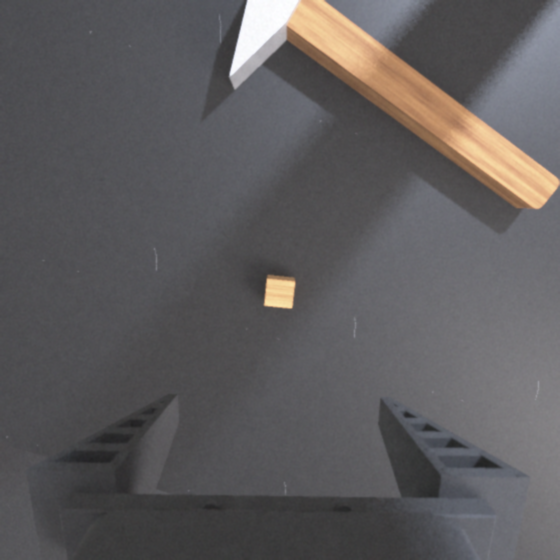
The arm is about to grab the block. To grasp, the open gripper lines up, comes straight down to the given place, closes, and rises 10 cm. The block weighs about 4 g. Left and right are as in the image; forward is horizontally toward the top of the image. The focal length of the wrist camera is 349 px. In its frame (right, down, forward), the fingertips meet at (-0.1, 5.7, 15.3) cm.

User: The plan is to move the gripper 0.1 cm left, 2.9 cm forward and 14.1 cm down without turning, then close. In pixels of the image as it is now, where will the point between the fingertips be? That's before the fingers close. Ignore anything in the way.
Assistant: (278, 276)

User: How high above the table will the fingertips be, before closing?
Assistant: 0.4 cm

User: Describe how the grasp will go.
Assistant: It's held firmly, and lifts cleanly.

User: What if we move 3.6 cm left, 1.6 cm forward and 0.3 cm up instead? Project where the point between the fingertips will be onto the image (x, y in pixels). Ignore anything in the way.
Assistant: (192, 378)

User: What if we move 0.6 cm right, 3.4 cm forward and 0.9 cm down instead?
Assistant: (293, 329)
